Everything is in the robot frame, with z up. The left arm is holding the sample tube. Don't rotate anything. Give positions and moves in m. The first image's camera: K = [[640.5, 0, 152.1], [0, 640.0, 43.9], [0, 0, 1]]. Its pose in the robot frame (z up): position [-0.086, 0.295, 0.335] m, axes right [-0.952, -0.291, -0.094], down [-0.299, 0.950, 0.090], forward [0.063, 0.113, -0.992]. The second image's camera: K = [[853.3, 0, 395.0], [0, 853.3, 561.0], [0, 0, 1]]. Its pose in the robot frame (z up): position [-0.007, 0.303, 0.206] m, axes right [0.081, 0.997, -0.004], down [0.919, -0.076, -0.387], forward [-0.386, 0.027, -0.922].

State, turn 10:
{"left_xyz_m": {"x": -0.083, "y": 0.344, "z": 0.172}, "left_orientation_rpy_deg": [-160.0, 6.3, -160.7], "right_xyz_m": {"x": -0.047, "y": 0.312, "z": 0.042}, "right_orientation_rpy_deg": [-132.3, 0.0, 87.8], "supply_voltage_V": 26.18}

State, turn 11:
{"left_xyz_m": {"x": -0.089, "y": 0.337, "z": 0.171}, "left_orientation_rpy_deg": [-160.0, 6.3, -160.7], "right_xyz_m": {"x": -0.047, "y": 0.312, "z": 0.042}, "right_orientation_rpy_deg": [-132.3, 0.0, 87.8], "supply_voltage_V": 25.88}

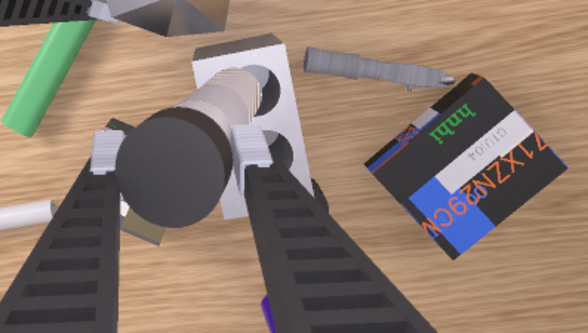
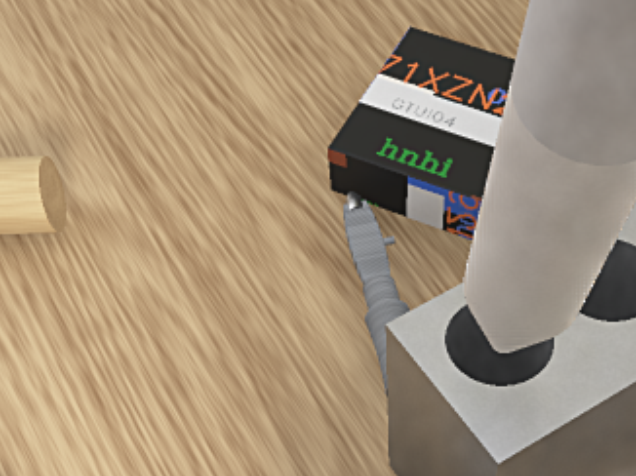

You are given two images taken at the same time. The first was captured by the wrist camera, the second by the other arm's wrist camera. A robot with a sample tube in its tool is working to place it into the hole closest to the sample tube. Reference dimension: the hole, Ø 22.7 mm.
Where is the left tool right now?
{"x": -0.089, "y": 0.337, "z": 0.171}
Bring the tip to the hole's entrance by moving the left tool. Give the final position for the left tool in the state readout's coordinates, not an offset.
{"x": -0.096, "y": 0.338, "z": 0.163}
